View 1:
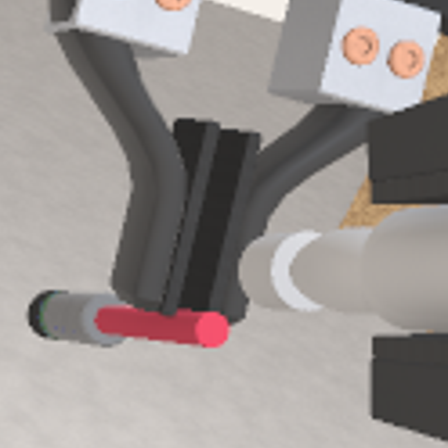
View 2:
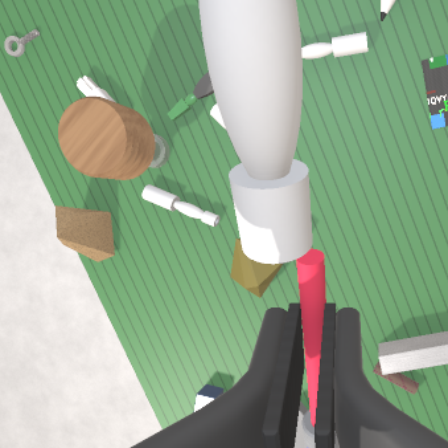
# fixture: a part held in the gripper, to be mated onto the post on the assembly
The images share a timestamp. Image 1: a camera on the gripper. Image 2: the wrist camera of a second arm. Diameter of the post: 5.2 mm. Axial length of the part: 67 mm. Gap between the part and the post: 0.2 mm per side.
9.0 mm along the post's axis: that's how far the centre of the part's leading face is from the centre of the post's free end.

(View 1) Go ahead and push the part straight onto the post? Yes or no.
No. Shift the part 8.7 mm toward the bottom of the picture and 5.2 mm nearer to the camera. Then guide it straight on.
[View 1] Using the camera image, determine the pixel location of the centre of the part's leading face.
(272, 271)
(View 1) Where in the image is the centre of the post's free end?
(212, 330)
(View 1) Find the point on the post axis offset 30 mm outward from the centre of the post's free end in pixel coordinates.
(299, 338)
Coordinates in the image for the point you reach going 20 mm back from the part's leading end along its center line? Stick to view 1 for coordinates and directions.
(336, 270)
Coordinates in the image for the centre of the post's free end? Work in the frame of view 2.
(310, 256)
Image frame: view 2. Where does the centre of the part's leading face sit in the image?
(277, 244)
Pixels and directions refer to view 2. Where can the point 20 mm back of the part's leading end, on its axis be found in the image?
(261, 107)
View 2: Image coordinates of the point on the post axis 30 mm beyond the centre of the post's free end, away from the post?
(298, 81)
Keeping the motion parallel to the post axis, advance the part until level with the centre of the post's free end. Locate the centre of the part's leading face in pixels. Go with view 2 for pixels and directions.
(283, 289)
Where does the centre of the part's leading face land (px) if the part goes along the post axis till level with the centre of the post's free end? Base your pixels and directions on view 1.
(248, 272)
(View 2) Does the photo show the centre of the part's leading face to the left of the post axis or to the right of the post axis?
left
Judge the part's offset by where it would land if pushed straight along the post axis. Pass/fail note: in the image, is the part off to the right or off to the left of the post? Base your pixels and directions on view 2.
Off to the left
